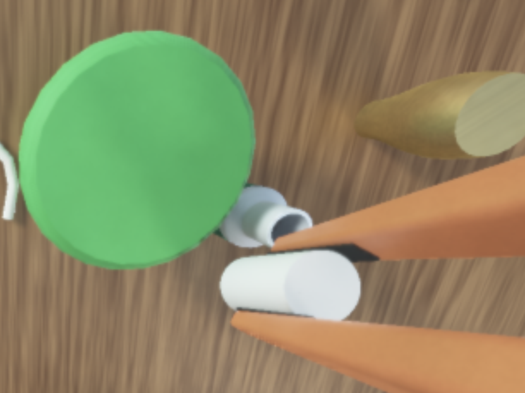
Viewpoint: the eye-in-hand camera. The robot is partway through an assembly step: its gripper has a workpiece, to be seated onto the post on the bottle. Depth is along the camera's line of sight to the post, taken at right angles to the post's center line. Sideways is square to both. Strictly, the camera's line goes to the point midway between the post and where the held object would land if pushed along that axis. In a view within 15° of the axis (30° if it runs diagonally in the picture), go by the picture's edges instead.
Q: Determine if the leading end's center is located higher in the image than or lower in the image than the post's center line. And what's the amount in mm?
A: 19.3 mm lower
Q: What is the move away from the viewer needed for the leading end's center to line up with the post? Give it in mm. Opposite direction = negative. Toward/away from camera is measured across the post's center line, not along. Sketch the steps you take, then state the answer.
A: Leading end at (249, 285), post at (289, 231)
Gap along the axis ≈ 4.1 mm
Pushed straight on, it lands at (241, 280)
Its miss has a component of 8.2 px toward the viewer
Scale that way ≈ 2.99 px/mm
Offset = 8.2 / 2.99 = 2.7 mm
So: 2.7
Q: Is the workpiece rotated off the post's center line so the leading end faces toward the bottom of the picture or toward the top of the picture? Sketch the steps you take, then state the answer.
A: Leading end at (249, 285)
20 mm back along its center line: (296, 286)
If it were straight, that would be at (292, 314)
The difference has a component of 26.9 px toward the top of the picture
At about 4.11 px/mm, that's 26.9 / 4.11 = 6.5 mm
Its tail end leans asin(6.5 / 20) = 19° that way, so its leading end points toward the bottom of the picture
So: Down
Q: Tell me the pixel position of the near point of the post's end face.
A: (271, 221)
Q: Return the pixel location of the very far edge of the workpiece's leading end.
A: (275, 297)
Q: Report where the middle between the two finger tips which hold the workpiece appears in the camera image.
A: (261, 286)
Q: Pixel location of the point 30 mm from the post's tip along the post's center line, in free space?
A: (375, 262)
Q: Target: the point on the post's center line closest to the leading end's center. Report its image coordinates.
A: (298, 234)
